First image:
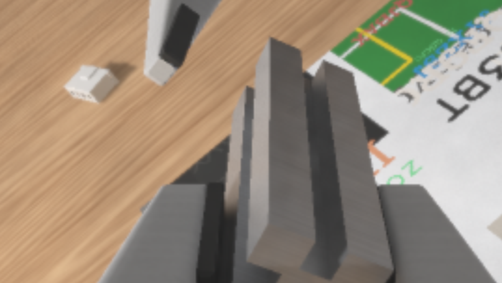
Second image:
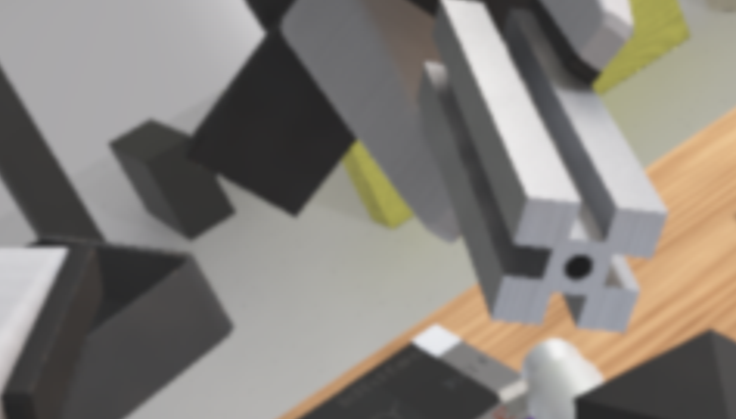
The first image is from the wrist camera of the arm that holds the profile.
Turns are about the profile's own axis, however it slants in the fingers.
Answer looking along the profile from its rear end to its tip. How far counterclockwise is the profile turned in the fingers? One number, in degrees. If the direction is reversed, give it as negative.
-25

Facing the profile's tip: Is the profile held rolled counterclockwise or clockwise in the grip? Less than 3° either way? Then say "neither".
counterclockwise
